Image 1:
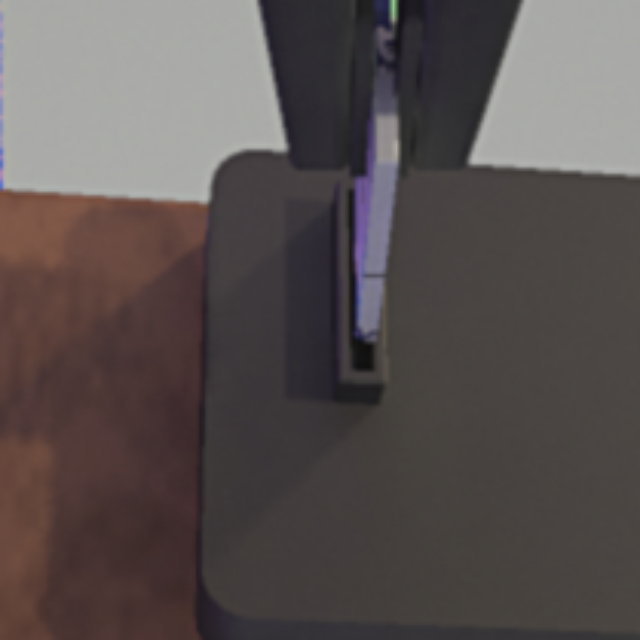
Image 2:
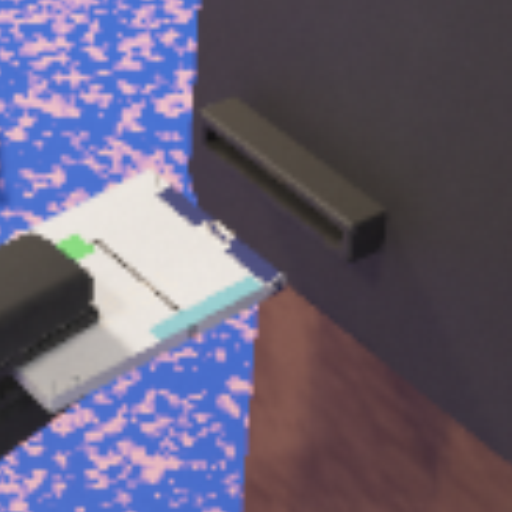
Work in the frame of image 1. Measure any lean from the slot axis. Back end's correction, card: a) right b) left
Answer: a

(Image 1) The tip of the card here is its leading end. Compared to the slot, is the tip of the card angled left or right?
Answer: Right.

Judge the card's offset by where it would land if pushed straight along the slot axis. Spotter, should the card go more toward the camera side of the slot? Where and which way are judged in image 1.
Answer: No
